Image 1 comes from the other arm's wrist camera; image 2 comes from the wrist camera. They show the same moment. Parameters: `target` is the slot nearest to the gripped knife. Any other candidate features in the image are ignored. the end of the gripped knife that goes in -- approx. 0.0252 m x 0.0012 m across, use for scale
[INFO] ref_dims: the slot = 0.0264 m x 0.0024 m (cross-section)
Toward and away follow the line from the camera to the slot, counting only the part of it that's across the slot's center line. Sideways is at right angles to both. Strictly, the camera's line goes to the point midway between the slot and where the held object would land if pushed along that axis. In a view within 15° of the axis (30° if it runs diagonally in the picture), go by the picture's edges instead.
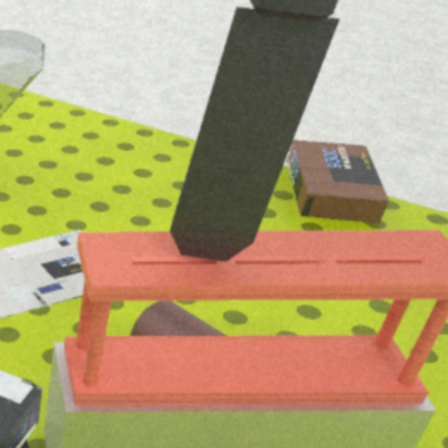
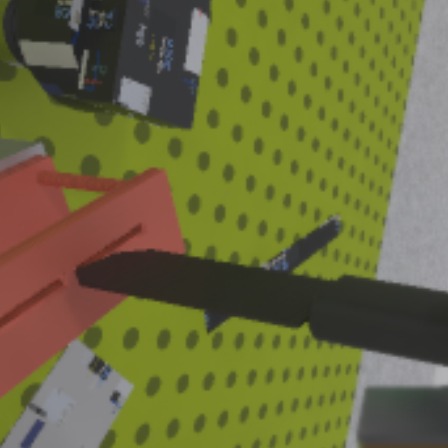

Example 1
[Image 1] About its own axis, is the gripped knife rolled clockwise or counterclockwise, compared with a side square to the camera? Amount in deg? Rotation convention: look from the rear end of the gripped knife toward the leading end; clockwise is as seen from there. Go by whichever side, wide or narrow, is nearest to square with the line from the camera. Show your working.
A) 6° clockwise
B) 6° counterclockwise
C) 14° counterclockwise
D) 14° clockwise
Across its leading end, its midline runs from [181, 254] to [226, 261]
Square to the camera, that would run from [181, 252] to [226, 264]
So it's rolled about 14° counterclockwise
Answer: C

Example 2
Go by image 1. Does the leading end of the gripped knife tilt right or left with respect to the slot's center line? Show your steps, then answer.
Leading end at [203, 258]
50 mm back along its center line: [256, 102]
If it were straight, that would be at [243, 101]
The difference has a component of 13.6 px right
At about 3.9 px/mm, that's 13.6 / 3.9 = 3.5 mm
Its rear end leans asin(3.5 / 50) = 4° that way, so its leading end points left
Answer: Left

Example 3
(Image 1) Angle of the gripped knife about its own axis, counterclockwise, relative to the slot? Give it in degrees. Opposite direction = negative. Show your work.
Across its leading end, its midline runs from [181, 254] to [226, 261]
Matched to the slot, that would run from [181, 256] to [225, 259]
So it's rolled about 9° clockwise
Answer: -9

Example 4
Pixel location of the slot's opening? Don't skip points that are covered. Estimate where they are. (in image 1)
[176, 260]

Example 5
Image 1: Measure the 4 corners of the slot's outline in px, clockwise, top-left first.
[133, 258], [217, 258], [219, 262], [134, 263]

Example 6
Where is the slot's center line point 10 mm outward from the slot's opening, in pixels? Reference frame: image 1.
[182, 232]

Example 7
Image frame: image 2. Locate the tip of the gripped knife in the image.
[95, 262]

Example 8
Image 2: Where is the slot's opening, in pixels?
[113, 248]

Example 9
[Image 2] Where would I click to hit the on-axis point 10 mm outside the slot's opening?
[143, 252]

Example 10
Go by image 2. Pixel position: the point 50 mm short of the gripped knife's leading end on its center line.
[246, 290]

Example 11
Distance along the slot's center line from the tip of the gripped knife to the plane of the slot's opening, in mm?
1.1 mm

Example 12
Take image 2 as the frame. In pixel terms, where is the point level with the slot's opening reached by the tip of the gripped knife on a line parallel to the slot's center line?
[92, 261]

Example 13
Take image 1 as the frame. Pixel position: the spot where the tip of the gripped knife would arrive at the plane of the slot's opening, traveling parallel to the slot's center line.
[203, 261]
